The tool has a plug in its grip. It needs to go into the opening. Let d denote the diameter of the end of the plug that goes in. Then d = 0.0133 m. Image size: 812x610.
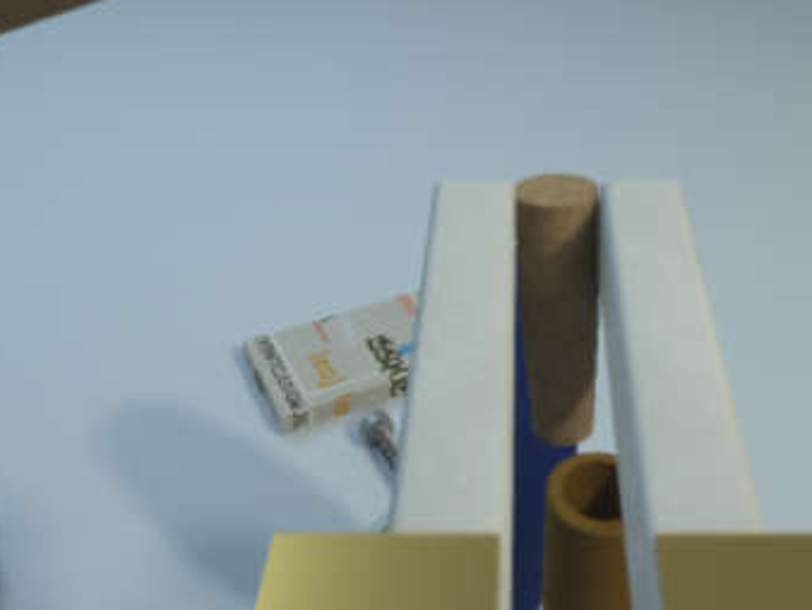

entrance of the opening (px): [601, 490]
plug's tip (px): [563, 427]
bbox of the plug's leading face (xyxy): [534, 409, 593, 445]
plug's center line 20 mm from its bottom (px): [560, 316]
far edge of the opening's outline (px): [601, 461]
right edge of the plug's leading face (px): [593, 427]
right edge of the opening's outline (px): [640, 493]
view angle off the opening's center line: 48 deg
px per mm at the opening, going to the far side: 4.3
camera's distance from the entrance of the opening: 20.4 cm
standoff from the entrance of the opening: 1.39 cm
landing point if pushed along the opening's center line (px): [560, 495]
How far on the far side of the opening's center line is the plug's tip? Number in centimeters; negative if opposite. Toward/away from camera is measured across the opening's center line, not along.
-0.22
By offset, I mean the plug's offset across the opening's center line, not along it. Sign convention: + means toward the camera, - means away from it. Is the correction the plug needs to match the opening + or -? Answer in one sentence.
The correction is -.
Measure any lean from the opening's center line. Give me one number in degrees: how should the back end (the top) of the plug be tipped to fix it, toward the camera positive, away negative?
+5°
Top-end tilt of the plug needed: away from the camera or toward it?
The top end needs tilting 5° toward the camera.
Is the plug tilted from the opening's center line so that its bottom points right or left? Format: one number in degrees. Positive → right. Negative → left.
4
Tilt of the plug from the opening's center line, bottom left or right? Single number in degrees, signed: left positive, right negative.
-4
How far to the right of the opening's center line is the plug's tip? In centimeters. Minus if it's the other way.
-0.69
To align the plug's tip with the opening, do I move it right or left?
right
